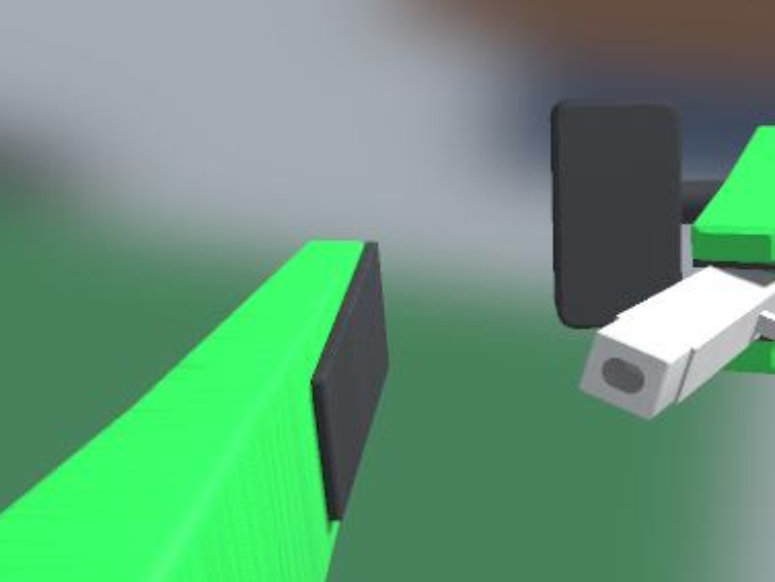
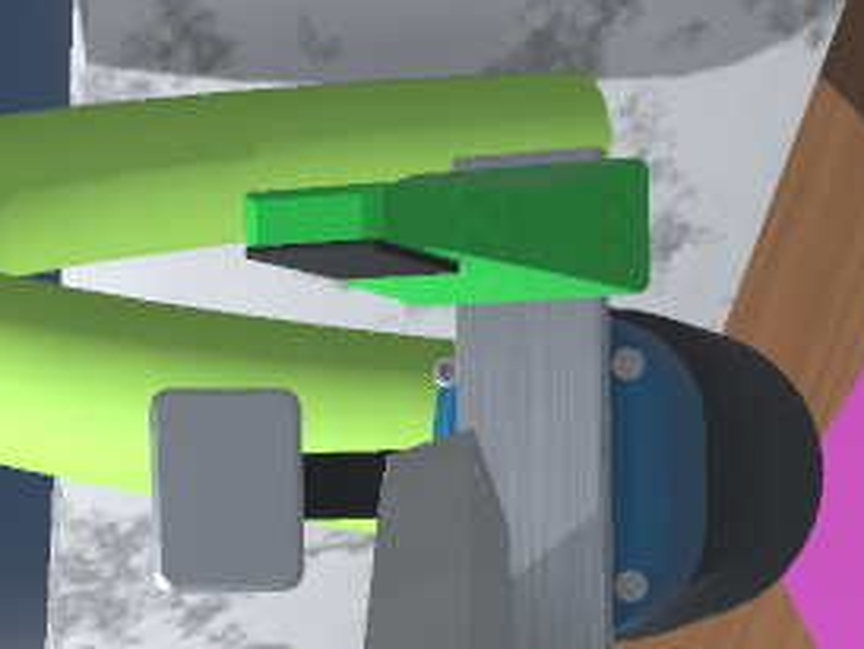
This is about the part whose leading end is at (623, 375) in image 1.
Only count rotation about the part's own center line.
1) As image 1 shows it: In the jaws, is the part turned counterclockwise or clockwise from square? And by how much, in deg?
19° clockwise
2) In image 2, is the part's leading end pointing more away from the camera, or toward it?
away
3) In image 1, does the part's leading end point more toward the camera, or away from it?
toward
